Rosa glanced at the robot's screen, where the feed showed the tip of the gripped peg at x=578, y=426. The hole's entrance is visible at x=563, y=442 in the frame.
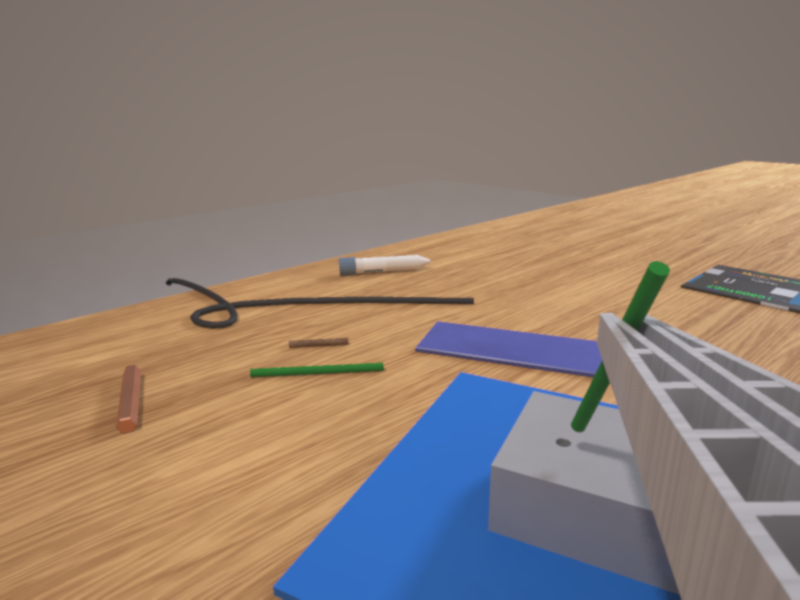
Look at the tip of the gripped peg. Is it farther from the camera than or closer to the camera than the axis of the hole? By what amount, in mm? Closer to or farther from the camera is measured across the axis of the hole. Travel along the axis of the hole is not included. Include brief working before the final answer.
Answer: Leading end at x=578, y=426, hole at x=563, y=442
Gap along the axis ≈ 9.7 mm
Pushed straight in, it lands at x=575, y=451
Its miss has a component of 7.5 px closer to the camera
Scale that way ≈ 1.72 px/mm
Offset = 7.5 / 1.72 = 4.4 mm
So: 4.4 mm closer
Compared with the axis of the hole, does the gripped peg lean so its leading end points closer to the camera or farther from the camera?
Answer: farther
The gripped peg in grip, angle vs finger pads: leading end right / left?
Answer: left
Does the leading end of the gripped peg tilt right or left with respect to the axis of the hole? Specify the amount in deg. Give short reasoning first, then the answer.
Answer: Leading end at x=578, y=426
50 mm back along its center line: x=629, y=325
If it were straight, that would be at x=594, y=275
The difference has a component of 37.0 px right
At about 3.97 px/mm, that's 37.0 / 3.97 = 9.3 mm
Its upper end leans asin(9.3 / 50) = 11° that way, so its leading end points left
So: 11° left
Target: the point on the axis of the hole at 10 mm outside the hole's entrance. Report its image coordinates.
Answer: x=565, y=416
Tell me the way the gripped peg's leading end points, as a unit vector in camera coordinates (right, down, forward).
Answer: [-0.02, 0.67, 0.74]
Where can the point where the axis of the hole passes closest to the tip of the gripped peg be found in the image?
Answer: x=565, y=416
